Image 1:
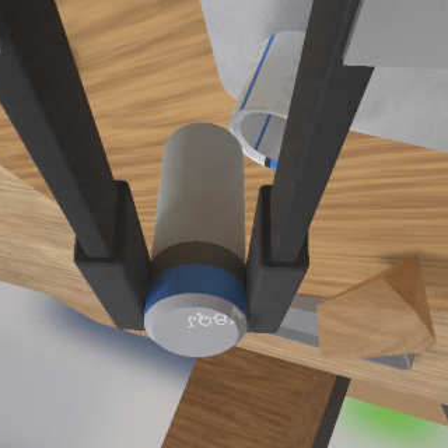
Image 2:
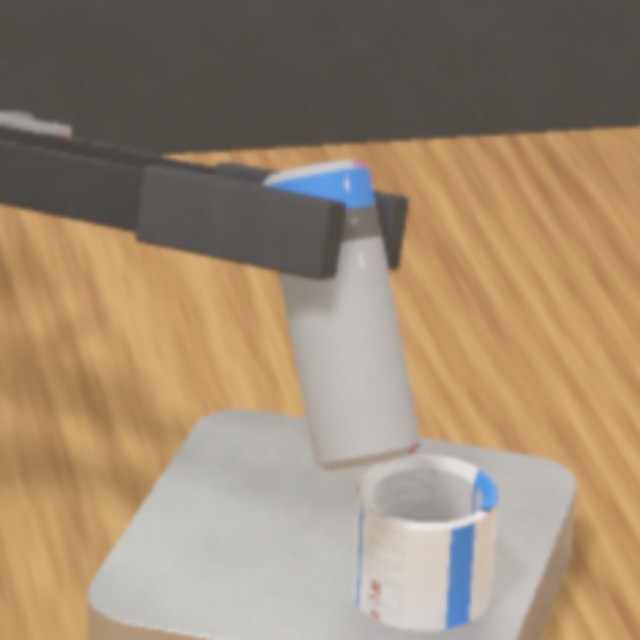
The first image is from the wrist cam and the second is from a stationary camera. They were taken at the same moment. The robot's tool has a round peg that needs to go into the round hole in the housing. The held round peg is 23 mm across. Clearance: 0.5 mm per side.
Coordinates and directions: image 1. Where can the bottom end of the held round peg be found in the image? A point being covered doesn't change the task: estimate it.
[203, 154]
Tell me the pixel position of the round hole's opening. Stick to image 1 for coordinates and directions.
[275, 143]
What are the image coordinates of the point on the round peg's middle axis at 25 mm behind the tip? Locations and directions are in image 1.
[200, 214]
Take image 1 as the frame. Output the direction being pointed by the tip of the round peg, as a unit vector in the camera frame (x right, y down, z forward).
[0.00, -0.82, 0.57]
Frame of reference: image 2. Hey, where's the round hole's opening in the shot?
[427, 490]
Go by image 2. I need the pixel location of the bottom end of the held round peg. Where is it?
[370, 462]
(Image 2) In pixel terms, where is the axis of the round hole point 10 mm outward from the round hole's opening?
[429, 450]
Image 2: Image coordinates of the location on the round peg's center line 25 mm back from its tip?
[347, 346]
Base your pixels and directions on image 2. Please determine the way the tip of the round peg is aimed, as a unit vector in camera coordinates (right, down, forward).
[0.19, 0.98, 0.02]
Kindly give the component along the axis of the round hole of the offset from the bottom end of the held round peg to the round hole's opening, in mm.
14 mm
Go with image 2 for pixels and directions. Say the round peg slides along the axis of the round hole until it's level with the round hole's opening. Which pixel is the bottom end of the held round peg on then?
[367, 519]
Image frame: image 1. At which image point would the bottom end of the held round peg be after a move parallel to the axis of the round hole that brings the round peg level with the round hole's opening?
[221, 112]
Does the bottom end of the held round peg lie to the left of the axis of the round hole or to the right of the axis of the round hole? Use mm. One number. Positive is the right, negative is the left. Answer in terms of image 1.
-18
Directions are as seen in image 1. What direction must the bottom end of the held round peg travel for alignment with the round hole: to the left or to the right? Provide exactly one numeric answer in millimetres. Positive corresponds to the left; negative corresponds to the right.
-18
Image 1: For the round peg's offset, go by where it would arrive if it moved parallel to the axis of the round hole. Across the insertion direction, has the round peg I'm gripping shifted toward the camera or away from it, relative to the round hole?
It has shifted toward the camera.
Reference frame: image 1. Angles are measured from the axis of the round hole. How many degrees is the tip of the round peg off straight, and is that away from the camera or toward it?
28°, away from the camera
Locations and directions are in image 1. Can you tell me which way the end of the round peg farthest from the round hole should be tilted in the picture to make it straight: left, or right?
Left
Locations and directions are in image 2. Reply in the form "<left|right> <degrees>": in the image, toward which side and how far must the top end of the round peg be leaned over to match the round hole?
right 14
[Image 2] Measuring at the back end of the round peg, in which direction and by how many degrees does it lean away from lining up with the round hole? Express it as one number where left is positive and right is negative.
+14°
